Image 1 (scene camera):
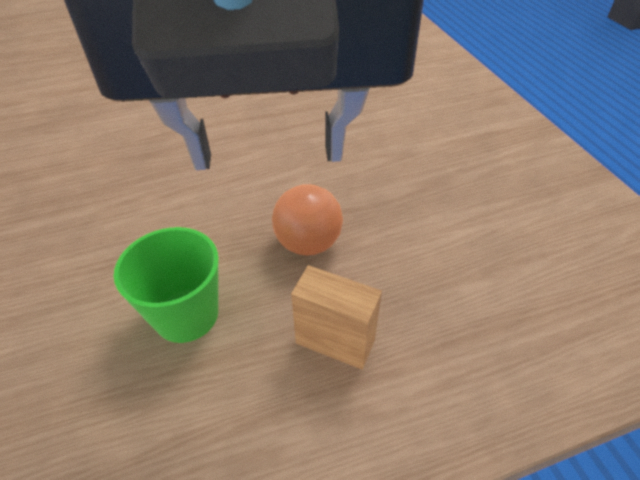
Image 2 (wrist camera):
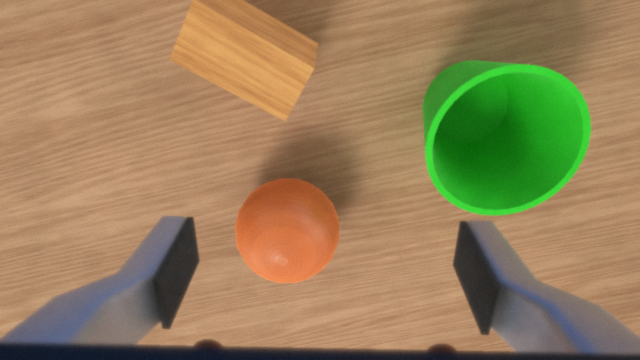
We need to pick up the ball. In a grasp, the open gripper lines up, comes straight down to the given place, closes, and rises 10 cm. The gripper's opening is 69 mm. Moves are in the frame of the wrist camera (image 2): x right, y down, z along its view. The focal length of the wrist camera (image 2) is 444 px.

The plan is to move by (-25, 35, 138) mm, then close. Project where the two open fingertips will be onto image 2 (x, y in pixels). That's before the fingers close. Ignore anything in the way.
(219, 267) and (338, 269)

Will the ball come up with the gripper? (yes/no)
no
